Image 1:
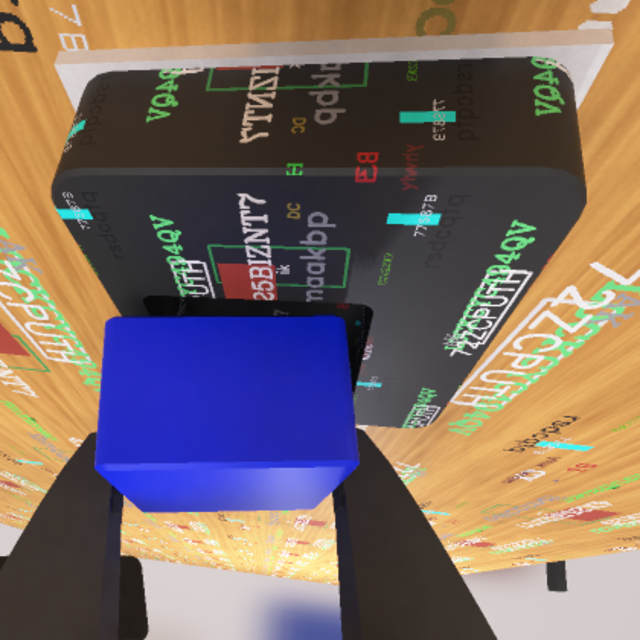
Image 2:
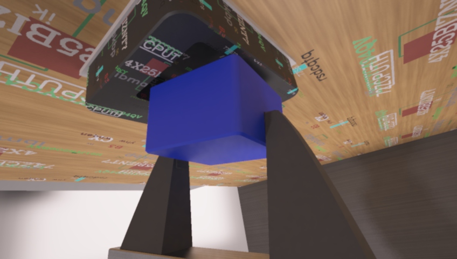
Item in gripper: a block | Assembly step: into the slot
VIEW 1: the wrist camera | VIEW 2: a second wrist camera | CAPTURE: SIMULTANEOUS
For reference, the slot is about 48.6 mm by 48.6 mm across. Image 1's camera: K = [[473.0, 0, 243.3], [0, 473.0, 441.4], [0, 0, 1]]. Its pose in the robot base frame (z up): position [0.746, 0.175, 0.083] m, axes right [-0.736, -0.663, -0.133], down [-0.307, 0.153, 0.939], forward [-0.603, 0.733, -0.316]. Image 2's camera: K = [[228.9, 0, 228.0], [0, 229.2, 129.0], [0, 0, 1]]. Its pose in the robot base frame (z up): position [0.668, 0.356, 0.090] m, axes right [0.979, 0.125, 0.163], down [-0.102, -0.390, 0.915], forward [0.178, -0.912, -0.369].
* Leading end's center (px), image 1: x=226, y=368
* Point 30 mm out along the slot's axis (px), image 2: x=210, y=144

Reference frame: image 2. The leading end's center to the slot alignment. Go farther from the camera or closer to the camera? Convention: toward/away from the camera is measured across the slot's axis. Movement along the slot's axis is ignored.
Farther

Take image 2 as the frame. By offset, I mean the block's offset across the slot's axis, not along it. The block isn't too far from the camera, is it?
No, it isn't.
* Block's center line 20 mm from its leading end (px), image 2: x=220, y=131
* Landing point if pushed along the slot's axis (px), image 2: x=218, y=84
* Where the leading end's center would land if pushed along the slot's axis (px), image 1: x=229, y=350
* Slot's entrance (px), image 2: x=202, y=89

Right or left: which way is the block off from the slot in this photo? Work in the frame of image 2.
It's off to the right.

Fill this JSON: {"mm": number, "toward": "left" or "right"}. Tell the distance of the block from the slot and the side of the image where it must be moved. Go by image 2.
{"mm": 8, "toward": "left"}
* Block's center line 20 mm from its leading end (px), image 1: x=227, y=446
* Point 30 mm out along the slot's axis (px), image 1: x=246, y=473

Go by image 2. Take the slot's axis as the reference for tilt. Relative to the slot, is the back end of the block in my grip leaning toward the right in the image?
No

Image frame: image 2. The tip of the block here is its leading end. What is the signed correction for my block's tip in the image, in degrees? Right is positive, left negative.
-8°

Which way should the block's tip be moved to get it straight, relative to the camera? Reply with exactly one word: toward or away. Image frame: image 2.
away

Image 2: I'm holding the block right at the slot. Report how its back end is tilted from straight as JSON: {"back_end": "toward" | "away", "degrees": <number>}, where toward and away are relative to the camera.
{"back_end": "away", "degrees": 4}
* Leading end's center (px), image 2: x=219, y=92
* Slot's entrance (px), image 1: x=262, y=358
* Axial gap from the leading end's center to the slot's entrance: 5 mm

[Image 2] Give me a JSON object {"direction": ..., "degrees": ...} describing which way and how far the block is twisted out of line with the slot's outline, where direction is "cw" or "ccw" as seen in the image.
{"direction": "cw", "degrees": 8}

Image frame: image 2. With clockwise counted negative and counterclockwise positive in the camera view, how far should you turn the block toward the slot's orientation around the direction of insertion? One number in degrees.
+8°
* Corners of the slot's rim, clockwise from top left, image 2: x=133, y=96, x=198, y=39, x=267, y=82, x=205, y=117
